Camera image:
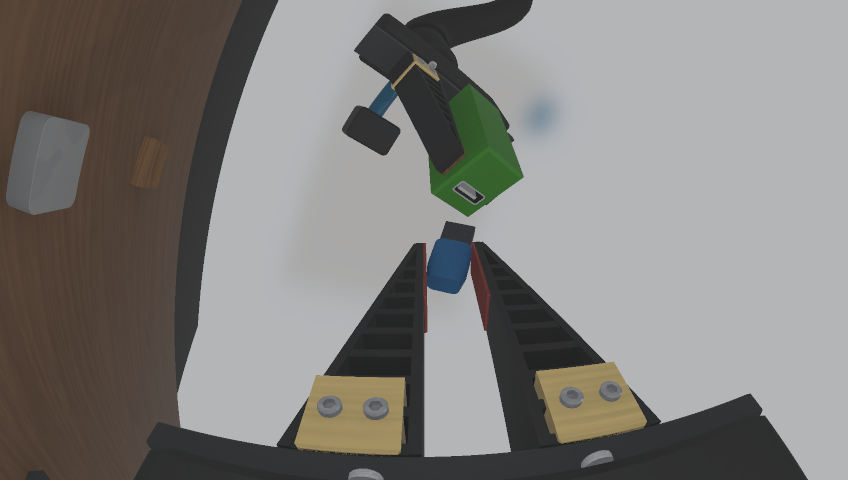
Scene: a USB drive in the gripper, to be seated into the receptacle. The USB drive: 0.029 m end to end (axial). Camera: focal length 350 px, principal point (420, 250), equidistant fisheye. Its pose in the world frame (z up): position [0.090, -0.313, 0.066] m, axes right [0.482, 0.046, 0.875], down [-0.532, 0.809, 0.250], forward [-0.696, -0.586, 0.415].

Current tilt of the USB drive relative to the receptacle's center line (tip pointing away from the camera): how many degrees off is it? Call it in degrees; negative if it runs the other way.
7

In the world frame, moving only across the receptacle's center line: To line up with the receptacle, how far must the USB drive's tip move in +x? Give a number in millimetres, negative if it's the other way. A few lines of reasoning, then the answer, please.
Move right ≈ 5.5 mm, along [0.65, 0.02, 0.76]
Move away from the camera ≈ -8.5 mm, along [-0.76, 0.04, 0.65]
x: 5.5 × 0.65 + -8.5 × -0.76 = 10.0 mm
Answer: 10.0

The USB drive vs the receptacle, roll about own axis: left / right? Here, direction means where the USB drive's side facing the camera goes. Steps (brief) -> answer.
Across its tip, its midline runs from (445, 224) to (475, 230)
Matched to the receptacle, that would run from (450, 217) to (470, 236)
So it's rolled about 43° left
Answer: Left

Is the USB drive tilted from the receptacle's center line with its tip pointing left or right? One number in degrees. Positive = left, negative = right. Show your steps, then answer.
Tip at (460, 227)
20 mm back along its center line: (448, 265)
If it were straight, that would be at (465, 268)
The difference has a component of 15.9 px left
At about 2.75 px/mm, that's 15.9 / 2.75 = 5.8 mm
Its back end leans asin(5.8 / 20) = 17° that way, so its tip points right
Answer: -17

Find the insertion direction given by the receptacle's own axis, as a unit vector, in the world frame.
[-0.02, -1.00, 0.04]

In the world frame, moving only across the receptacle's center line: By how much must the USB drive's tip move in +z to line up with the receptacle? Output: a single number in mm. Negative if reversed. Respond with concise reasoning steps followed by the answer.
Move right ≈ 5.5 mm, along [0.65, 0.02, 0.76]
Move away from the camera ≈ -8.5 mm, along [-0.76, 0.04, 0.65]
z: 5.5 × 0.76 + -8.5 × 0.65 = -1.3 mm
Answer: -1.3

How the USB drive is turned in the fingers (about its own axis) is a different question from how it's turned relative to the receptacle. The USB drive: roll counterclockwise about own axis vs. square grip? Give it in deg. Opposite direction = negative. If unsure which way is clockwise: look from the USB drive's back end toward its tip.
-1

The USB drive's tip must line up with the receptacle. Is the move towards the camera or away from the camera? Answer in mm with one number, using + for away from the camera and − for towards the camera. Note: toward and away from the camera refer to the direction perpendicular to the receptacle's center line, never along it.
-8.5

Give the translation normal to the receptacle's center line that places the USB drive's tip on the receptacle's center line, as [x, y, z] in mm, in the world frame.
[10.1, -0.2, -1.3]

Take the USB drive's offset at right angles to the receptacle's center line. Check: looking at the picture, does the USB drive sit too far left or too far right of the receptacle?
Too far left

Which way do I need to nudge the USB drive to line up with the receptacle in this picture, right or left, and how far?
Right, 5.5 mm

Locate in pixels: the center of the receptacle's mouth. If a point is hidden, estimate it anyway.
(469, 193)

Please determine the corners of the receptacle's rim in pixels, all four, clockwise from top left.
(453, 189), (462, 181), (484, 197), (475, 204)

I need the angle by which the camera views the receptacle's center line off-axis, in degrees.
44°

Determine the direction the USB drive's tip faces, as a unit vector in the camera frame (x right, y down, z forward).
[0.28, -0.72, 0.63]

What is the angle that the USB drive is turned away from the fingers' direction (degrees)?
28°

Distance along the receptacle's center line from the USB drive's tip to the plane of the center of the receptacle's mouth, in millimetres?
9.7 mm

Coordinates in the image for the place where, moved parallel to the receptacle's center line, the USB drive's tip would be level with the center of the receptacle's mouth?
(458, 209)
